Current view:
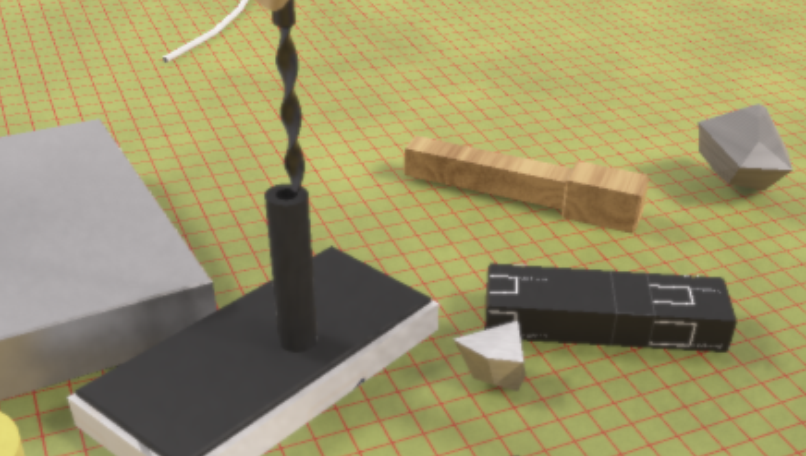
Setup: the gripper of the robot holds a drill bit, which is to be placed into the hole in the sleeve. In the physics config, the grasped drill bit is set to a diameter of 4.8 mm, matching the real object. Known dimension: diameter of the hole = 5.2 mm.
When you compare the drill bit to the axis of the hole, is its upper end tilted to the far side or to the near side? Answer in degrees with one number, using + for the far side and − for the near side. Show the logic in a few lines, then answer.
Bottom at (295, 186)
30 mm back along its center line: (286, 60)
If it were straight, that would be at (286, 60)
The difference has a component of 0.0 px to the near side
At about 1.94 px/mm, that's 0.0 / 1.94 = 0.0 mm
Its upper end leans asin(0.0 / 30) = 0° that way
Answer: 0
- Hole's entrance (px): (286, 194)
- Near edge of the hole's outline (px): (286, 199)
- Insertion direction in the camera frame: [-0.07, 0.77, 0.64]
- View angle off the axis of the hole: 60°
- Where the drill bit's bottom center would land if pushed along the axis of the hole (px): (296, 194)
